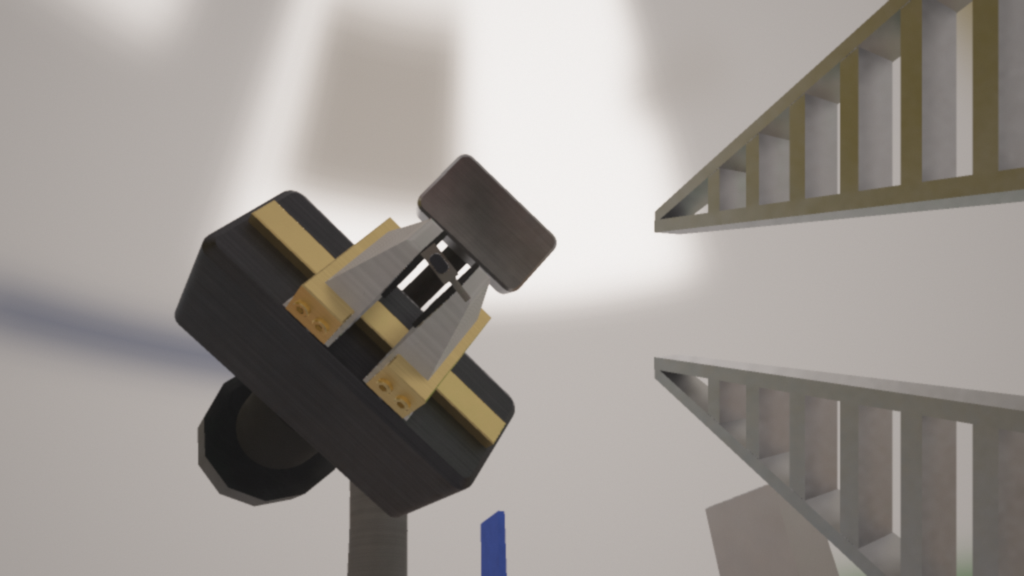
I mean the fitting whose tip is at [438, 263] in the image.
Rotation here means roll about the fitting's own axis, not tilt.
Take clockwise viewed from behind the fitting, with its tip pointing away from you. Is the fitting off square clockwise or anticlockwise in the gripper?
anticlockwise
